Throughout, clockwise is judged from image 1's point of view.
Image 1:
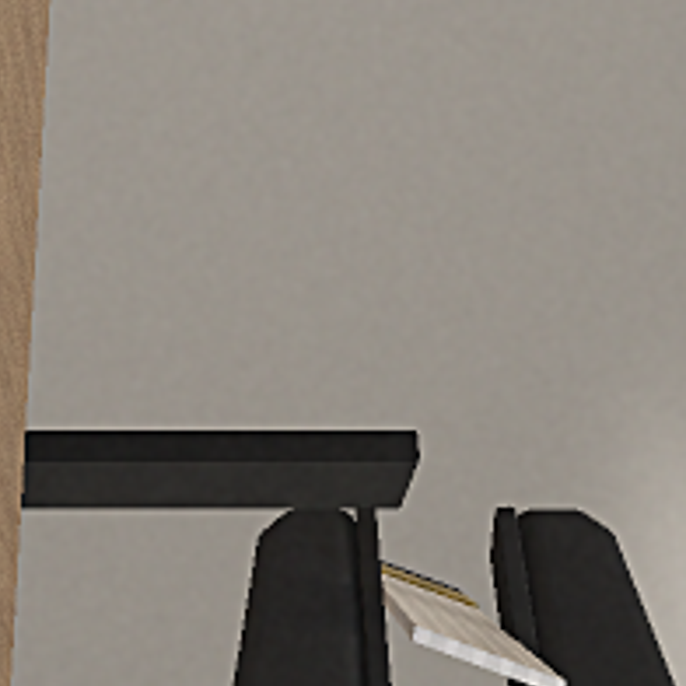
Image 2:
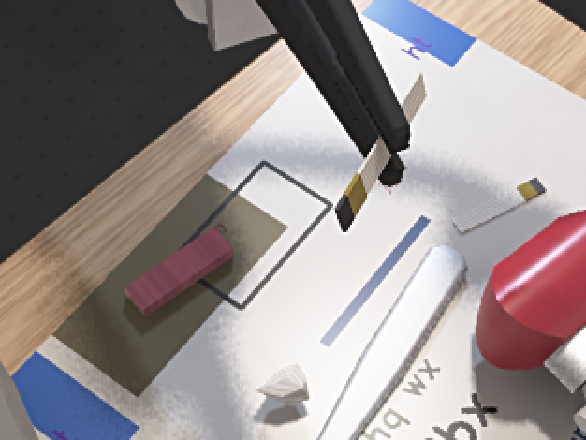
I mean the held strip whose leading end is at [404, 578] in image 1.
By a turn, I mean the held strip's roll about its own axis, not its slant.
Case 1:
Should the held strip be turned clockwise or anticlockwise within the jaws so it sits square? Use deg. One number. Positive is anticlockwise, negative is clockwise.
19
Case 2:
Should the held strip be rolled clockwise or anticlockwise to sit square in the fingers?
Anticlockwise
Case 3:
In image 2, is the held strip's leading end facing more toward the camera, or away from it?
Toward
